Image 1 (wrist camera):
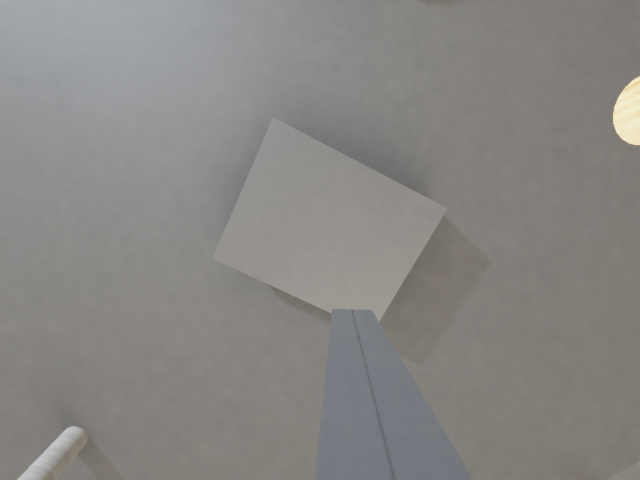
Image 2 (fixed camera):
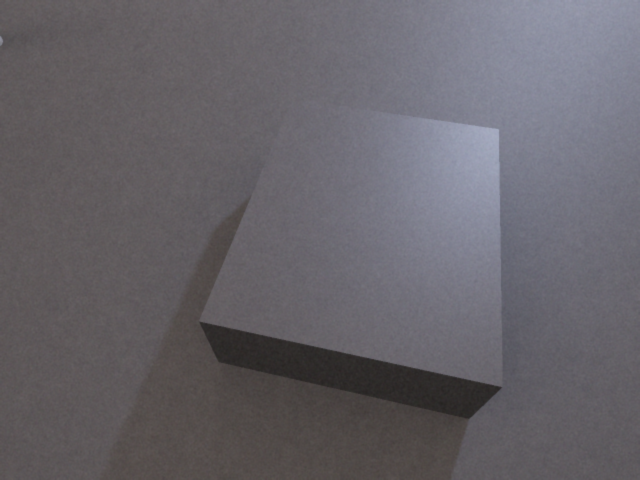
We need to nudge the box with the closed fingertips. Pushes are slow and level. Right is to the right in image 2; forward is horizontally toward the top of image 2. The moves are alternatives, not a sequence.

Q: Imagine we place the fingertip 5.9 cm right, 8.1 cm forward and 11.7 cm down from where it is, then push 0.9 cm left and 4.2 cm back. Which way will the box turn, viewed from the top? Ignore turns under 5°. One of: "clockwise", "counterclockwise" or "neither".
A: clockwise

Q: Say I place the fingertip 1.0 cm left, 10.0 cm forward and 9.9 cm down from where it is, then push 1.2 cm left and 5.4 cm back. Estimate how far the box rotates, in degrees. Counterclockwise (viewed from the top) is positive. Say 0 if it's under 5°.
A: 15

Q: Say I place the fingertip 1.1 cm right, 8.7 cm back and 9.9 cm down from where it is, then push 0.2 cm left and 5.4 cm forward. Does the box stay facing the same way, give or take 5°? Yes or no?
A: Yes

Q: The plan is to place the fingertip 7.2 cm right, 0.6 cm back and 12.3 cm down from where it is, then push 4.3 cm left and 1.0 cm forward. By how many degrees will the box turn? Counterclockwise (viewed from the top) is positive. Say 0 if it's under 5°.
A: 0
